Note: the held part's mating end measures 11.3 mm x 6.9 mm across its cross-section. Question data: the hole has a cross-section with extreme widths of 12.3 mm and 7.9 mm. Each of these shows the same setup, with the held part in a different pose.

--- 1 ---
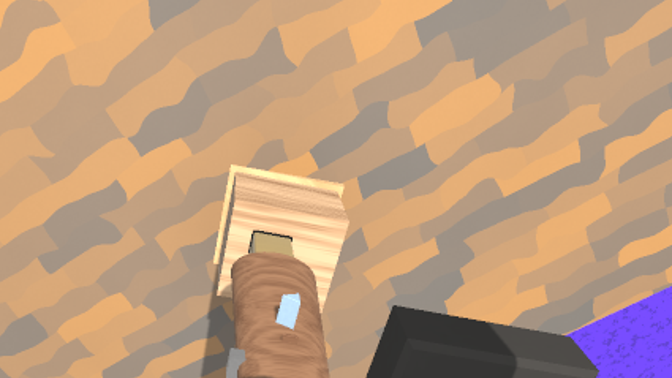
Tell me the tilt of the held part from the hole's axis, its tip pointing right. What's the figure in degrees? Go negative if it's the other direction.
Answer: 0
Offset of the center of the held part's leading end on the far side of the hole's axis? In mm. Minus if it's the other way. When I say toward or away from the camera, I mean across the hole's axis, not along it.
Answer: 0

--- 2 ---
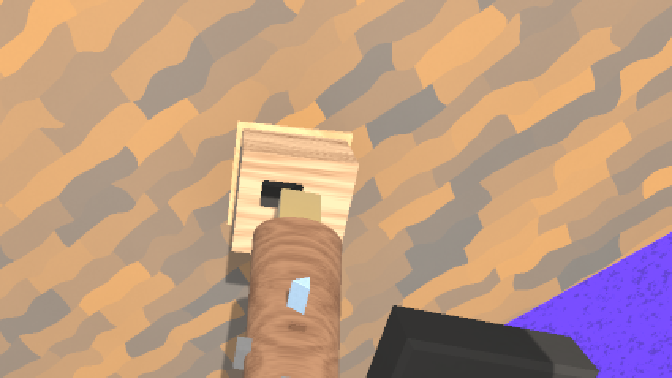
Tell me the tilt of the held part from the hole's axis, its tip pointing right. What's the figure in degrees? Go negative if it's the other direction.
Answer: 7
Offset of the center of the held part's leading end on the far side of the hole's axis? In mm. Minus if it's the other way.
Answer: -1

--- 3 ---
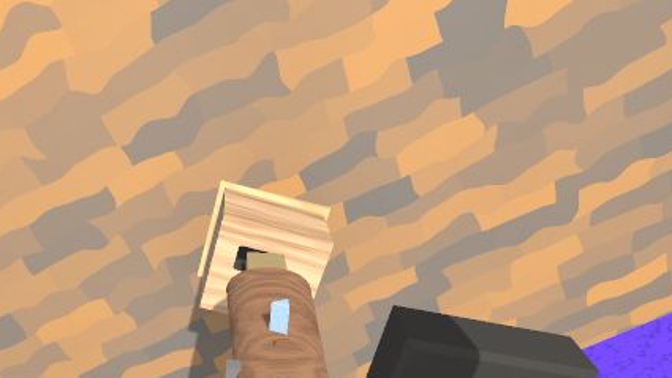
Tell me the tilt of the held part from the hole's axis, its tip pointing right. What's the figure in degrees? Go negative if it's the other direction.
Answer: -1
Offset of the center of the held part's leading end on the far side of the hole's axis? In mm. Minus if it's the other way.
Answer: 1

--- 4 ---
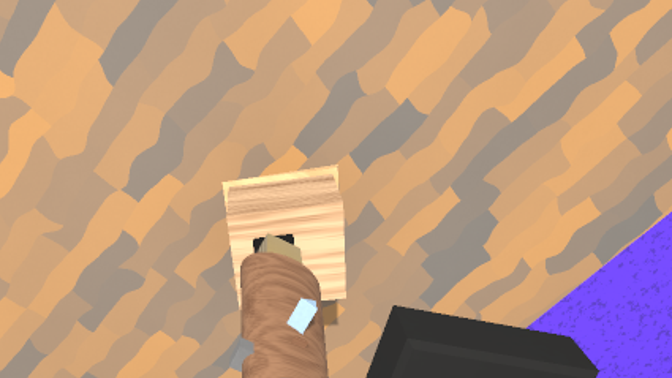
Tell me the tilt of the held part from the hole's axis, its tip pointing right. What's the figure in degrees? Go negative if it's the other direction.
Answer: 1
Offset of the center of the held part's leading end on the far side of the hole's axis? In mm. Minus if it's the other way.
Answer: 0

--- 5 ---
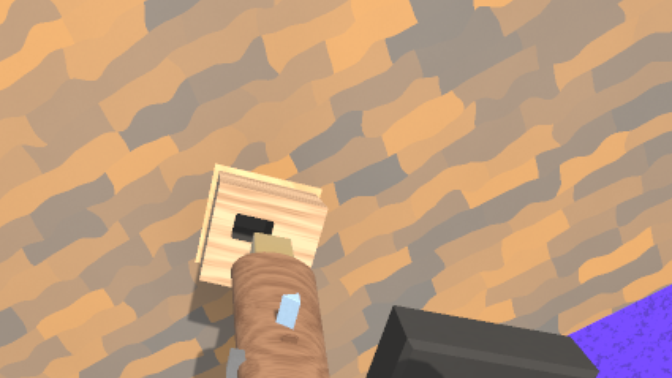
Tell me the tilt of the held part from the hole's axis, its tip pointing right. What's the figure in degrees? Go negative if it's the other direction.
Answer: 2
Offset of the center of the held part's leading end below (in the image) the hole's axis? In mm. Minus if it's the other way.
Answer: 3

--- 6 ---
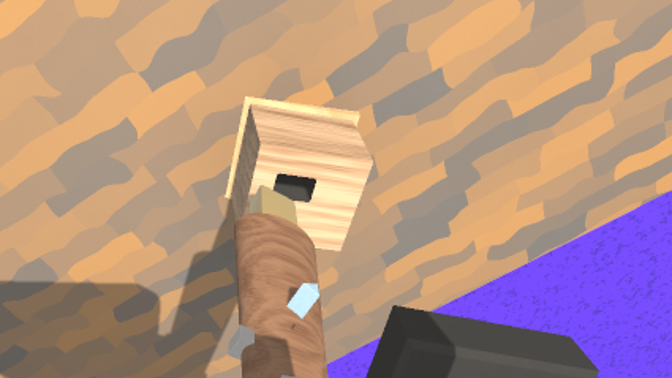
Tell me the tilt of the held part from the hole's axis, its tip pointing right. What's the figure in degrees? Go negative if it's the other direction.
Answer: 5
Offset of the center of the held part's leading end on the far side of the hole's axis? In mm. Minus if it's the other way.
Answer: -4

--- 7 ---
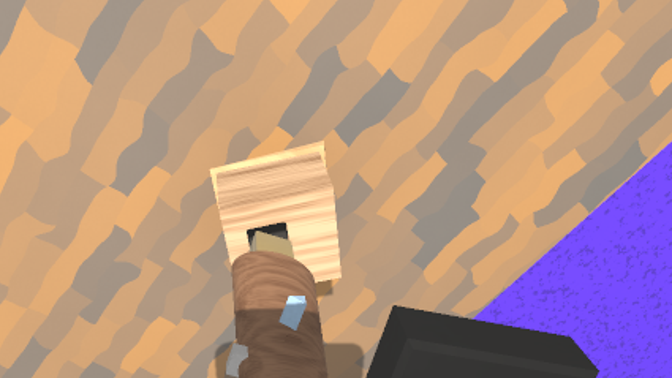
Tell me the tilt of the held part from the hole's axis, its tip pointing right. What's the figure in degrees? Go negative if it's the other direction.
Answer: 2
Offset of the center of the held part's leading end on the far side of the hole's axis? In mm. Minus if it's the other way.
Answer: 0
